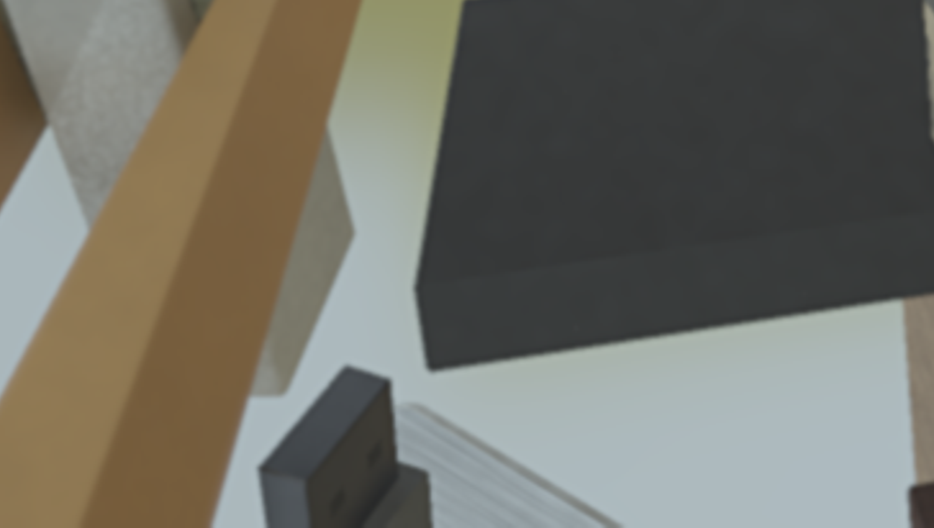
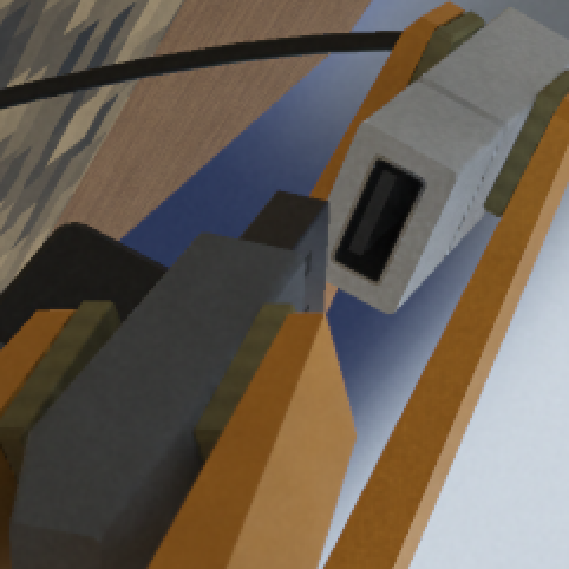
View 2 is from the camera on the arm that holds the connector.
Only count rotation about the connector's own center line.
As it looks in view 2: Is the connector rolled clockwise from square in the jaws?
Yes
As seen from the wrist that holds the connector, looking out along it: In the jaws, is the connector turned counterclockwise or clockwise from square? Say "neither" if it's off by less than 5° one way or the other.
Clockwise
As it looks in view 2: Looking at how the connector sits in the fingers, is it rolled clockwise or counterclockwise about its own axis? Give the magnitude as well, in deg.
13° clockwise
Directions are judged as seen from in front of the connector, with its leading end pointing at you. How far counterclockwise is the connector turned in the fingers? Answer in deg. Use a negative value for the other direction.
13
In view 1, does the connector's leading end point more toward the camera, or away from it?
Toward
